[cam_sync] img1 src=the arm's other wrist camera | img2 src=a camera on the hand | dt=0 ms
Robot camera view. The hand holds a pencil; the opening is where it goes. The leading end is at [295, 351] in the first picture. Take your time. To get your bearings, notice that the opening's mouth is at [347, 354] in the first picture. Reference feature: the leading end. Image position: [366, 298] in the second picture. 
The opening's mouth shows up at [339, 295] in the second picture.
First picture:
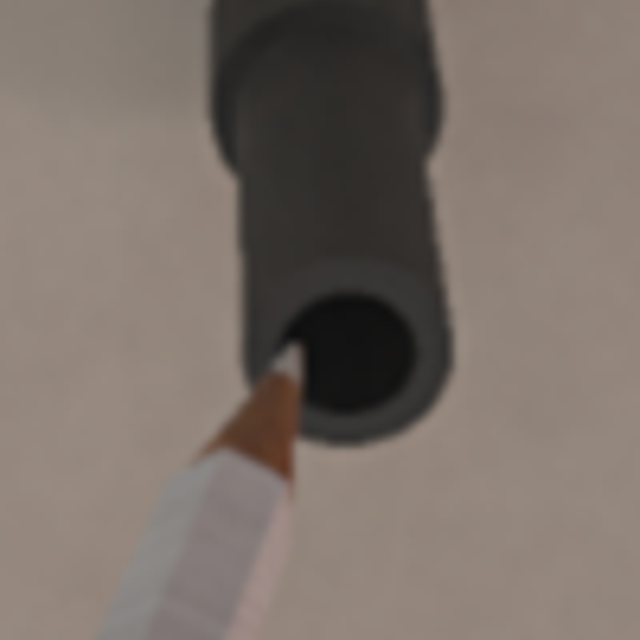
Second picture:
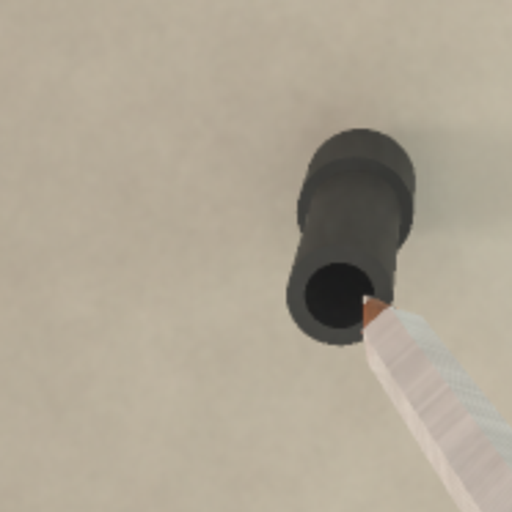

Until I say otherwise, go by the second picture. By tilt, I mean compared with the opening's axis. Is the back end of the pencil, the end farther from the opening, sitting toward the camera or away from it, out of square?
Toward the camera

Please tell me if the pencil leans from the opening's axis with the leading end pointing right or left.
Left

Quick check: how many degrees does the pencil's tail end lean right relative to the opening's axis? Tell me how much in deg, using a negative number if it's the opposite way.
12
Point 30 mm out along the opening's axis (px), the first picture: [367, 584]
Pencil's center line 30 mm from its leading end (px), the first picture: [195, 593]
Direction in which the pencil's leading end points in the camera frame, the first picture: [0.30, -0.52, 0.80]
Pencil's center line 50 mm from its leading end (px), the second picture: [448, 414]
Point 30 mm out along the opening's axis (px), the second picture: [324, 375]
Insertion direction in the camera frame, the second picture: [-0.09, -0.23, 0.97]
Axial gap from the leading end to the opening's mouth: 0.6 mm
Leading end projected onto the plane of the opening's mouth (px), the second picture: [366, 297]
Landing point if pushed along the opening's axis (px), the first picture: [295, 347]

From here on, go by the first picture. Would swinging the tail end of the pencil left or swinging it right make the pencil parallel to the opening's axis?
Right
